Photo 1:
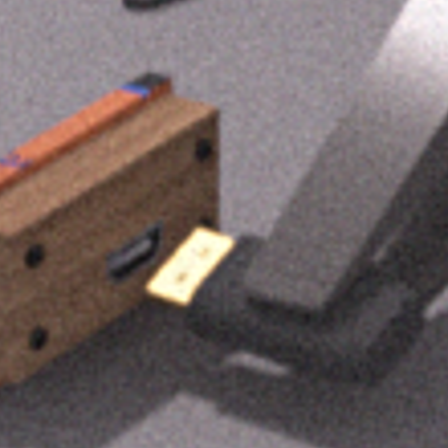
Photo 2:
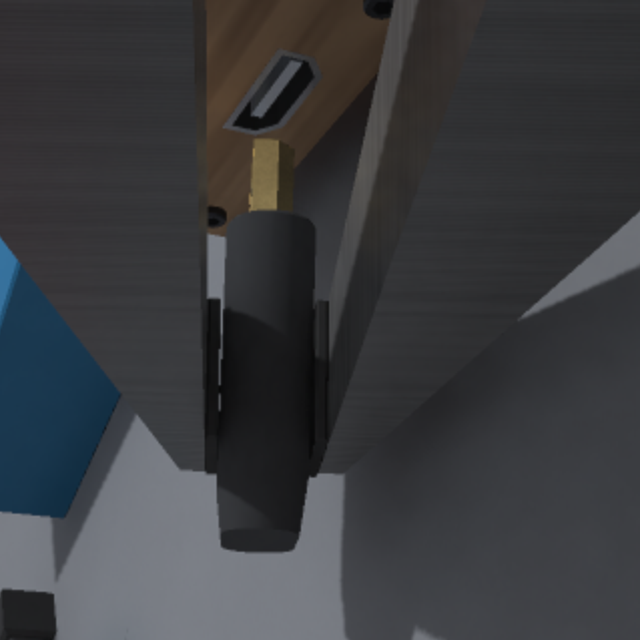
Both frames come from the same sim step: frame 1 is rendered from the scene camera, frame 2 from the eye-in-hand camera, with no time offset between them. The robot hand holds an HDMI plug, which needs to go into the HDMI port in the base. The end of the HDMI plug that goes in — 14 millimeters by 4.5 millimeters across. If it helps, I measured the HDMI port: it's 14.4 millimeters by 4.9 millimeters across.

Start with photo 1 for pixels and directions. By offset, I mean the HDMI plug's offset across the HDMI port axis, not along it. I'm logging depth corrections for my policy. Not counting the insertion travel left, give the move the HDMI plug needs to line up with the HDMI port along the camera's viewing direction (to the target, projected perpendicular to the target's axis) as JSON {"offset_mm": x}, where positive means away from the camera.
{"offset_mm": 0.9}
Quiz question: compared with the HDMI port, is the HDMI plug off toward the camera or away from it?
Toward it
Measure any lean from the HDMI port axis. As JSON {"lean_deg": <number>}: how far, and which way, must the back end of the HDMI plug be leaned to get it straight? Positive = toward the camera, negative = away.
{"lean_deg": -5}
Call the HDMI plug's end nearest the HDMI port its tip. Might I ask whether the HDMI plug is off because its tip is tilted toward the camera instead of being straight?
No
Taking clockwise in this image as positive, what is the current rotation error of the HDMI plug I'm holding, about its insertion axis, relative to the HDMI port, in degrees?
-21°
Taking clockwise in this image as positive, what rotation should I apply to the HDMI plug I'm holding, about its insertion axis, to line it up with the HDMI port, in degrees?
+21°
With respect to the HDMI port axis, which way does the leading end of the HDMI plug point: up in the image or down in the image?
up
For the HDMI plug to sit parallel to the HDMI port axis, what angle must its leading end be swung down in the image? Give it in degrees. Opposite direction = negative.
3
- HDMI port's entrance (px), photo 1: (134, 255)
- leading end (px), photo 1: (175, 268)
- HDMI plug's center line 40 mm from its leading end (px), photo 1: (380, 336)
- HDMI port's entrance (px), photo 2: (275, 96)
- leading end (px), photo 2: (272, 167)
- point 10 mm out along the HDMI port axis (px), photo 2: (276, 176)
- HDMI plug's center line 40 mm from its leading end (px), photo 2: (259, 517)
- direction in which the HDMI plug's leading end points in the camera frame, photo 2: [0.04, -0.99, 0.12]
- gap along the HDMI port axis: 8.3 mm
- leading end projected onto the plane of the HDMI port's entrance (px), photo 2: (271, 100)
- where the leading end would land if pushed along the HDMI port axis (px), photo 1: (131, 257)
